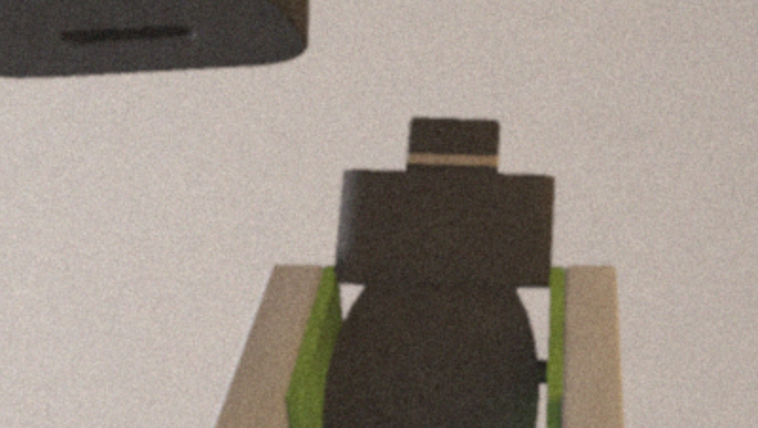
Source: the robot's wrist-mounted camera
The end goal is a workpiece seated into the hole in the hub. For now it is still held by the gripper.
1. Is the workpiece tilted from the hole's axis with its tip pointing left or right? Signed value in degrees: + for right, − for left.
4

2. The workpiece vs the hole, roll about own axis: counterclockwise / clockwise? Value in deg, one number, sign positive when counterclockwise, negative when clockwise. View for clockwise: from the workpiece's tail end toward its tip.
-2

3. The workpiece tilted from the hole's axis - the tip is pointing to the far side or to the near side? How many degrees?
Near side, 5 degrees

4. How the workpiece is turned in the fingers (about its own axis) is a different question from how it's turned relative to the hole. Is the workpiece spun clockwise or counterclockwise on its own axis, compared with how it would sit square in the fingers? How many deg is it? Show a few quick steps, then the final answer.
Across its tip, its midline runs from [412, 118] to [498, 120]
Square in the fingers, that would run from [412, 118] to [498, 120]
So it's rolled about 0°
Answer: 0 degrees

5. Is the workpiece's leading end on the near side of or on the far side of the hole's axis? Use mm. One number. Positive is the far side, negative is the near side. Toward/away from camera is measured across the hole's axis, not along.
15.1

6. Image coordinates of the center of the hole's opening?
[128, 35]

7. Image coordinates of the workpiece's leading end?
[455, 119]

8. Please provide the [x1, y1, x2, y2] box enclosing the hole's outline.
[60, 26, 193, 44]

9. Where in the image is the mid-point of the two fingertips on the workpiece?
[447, 310]

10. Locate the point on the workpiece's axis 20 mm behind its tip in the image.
[442, 314]

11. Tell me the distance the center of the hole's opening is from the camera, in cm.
10.8 cm

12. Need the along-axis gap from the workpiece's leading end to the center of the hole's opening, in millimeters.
3.0 mm

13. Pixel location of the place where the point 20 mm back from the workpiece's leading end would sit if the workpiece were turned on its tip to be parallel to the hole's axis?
[459, 313]

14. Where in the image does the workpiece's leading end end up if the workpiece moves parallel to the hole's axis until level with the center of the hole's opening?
[455, 92]
